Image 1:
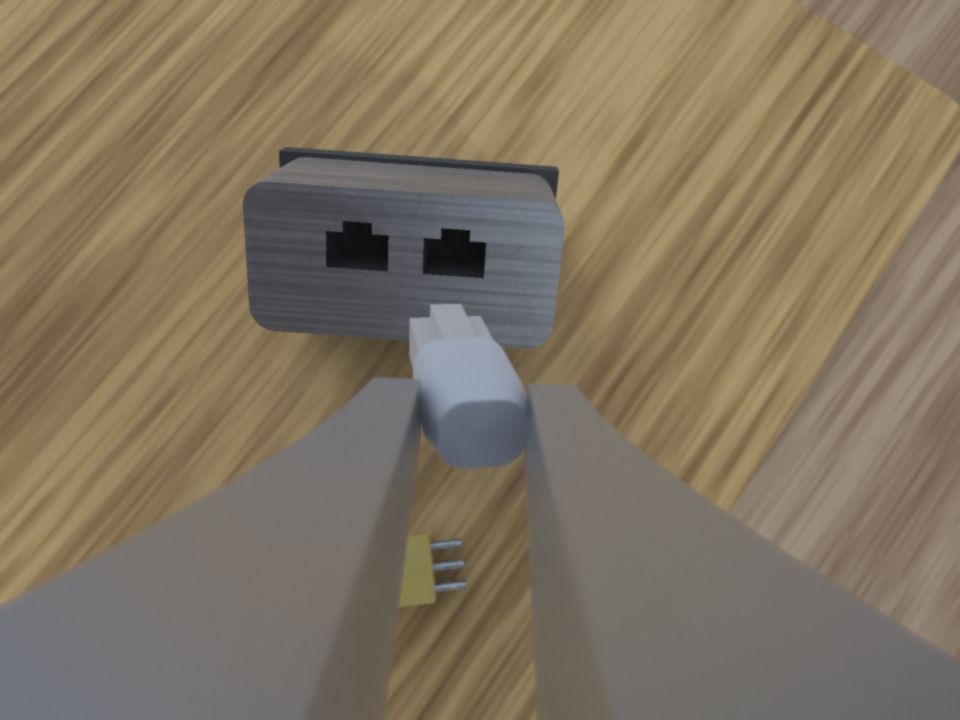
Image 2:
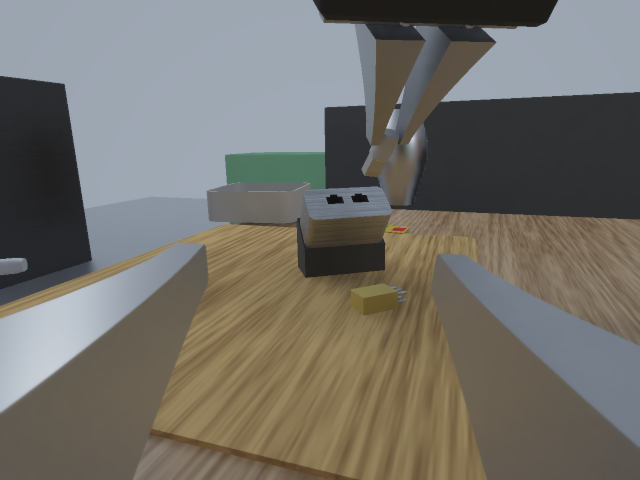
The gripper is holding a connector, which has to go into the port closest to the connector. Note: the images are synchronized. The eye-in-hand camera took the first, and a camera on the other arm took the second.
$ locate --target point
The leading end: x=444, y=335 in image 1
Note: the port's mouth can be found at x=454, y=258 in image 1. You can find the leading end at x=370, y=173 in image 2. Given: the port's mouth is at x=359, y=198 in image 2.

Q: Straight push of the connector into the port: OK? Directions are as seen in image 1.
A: No. Tilt the connector's back end 11° to the left, pivoting on its leading end. Shift the connector 5 mm toward the viewer. Then push it straight in.
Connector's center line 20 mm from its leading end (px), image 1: x=465, y=388
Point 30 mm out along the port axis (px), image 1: x=446, y=310
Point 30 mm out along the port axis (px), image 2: x=368, y=167
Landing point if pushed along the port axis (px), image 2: x=361, y=203
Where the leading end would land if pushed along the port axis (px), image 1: x=452, y=282
